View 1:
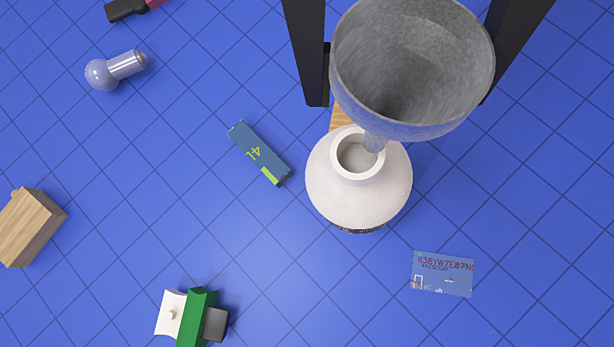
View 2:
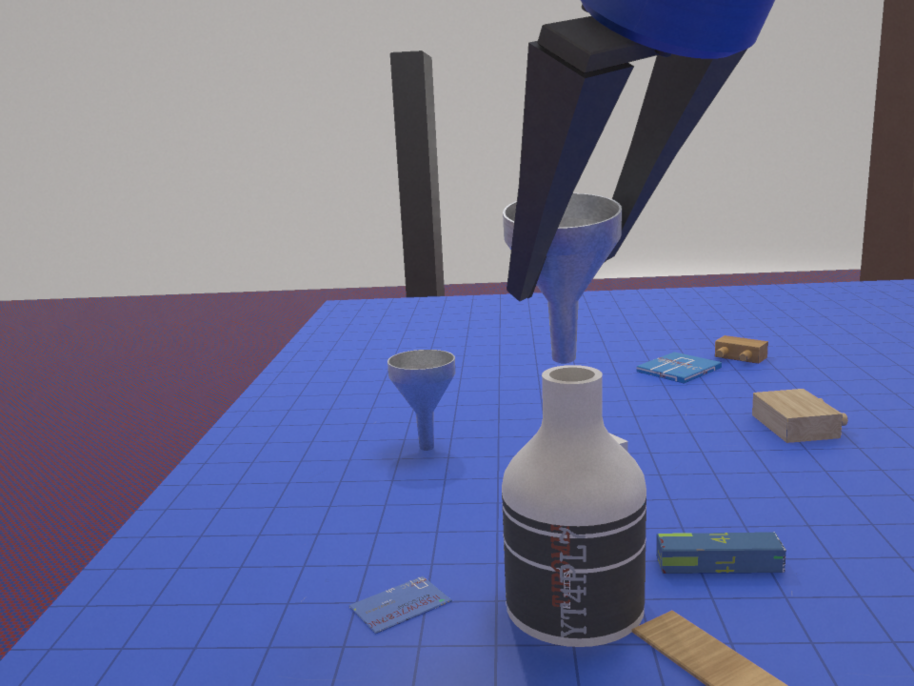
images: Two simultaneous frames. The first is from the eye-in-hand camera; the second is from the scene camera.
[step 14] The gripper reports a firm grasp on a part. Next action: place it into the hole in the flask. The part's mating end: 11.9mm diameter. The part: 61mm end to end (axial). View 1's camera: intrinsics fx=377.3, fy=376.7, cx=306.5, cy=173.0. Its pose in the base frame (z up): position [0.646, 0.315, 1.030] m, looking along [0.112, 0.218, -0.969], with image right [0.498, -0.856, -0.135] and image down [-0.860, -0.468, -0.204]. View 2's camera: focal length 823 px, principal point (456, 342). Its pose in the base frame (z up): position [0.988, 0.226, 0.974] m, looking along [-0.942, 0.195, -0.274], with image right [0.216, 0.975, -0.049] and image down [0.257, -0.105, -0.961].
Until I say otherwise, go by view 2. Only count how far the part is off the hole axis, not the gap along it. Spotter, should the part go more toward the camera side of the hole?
No
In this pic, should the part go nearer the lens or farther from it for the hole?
Farther
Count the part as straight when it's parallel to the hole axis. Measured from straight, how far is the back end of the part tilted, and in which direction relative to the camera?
10°, toward the camera
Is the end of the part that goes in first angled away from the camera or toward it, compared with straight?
away
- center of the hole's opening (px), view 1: (357, 152)
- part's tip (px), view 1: (373, 142)
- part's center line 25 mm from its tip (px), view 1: (385, 115)
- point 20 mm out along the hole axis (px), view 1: (357, 139)
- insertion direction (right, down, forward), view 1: [0.14, 0.20, 0.97]
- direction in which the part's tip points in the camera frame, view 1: [0.00, 0.31, 0.95]
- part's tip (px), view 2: (564, 357)
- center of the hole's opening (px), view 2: (571, 374)
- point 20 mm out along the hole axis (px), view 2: (571, 327)
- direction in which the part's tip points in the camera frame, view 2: [0.07, 0.90, 0.44]
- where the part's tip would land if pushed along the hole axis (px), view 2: (564, 379)
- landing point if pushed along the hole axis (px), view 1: (372, 148)
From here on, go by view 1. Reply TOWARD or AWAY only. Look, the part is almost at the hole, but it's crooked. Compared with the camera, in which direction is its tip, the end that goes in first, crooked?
TOWARD
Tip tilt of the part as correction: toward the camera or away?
As correction, the tip should be tilted 7° away from the camera.
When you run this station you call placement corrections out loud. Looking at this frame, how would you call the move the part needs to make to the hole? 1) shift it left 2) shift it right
1
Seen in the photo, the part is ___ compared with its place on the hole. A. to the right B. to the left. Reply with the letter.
A
